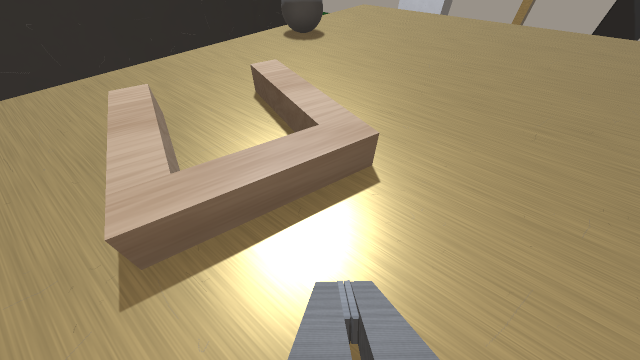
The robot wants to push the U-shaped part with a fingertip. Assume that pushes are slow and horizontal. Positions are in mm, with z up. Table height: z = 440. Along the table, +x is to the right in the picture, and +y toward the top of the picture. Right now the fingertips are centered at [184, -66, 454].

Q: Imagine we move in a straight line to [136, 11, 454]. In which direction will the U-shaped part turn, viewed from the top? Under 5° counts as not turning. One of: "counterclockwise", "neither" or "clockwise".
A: neither
